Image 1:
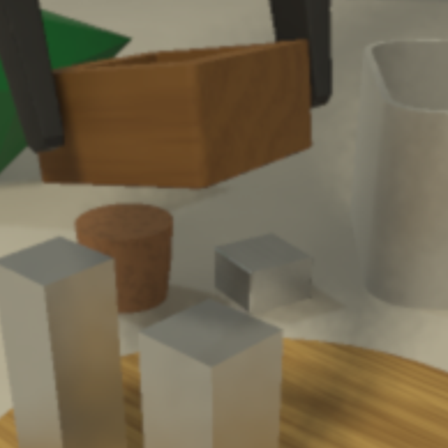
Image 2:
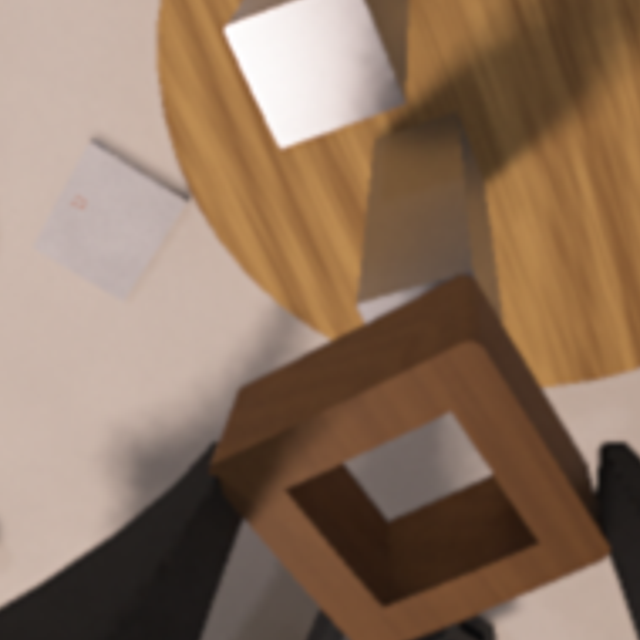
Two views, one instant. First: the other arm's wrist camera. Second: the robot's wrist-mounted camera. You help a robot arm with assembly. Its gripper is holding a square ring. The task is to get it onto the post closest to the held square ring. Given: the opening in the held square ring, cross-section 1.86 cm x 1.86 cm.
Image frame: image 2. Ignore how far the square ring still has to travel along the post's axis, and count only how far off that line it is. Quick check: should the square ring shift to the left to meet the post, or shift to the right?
It should shift to the right.
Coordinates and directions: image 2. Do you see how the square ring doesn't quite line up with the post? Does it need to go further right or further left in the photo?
It needs to go further right.
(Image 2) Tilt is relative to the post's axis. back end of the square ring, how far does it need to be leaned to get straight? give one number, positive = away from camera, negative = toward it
+9.7°
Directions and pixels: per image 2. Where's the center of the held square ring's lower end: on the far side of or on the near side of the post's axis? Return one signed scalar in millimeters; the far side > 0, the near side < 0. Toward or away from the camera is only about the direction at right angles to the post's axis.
-5.6
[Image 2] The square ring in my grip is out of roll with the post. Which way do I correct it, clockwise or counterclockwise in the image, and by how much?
Clockwise, by 10.2°.
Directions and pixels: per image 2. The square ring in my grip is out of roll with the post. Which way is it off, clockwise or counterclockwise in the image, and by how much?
Counterclockwise, by 10.2°.
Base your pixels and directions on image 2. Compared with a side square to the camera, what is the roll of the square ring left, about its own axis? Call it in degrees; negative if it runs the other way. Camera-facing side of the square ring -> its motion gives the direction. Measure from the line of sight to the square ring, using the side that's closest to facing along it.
31.4
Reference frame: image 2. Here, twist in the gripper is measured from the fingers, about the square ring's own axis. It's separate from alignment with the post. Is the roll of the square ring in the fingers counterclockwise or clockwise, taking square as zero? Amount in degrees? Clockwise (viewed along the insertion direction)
30.1° counterclockwise
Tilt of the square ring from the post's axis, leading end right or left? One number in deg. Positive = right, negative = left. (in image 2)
0.5
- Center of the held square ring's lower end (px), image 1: [179, 165]
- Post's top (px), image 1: [210, 330]
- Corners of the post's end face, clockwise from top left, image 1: [138, 331], [209, 298], [283, 329], [211, 367]
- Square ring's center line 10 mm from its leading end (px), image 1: [172, 96]
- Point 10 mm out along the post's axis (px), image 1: [210, 274]
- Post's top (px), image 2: [434, 334]
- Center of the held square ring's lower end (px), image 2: [416, 434]
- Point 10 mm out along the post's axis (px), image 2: [435, 379]
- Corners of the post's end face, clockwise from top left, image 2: [356, 305], [472, 270], [508, 361], [399, 392]
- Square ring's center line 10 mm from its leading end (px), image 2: [415, 487]
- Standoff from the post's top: 26.3 mm
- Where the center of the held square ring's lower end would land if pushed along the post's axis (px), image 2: [417, 301]
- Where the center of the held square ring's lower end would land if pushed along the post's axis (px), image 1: [182, 319]
